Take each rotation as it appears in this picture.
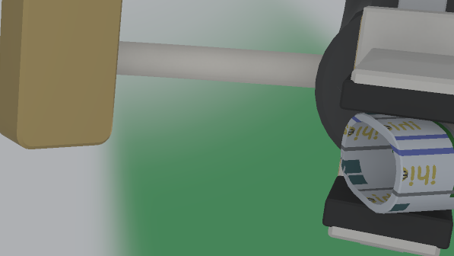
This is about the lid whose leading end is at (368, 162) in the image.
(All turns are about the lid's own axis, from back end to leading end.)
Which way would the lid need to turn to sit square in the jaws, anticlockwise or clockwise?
anticlockwise
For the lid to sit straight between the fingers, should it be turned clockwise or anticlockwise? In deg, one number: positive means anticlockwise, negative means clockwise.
11
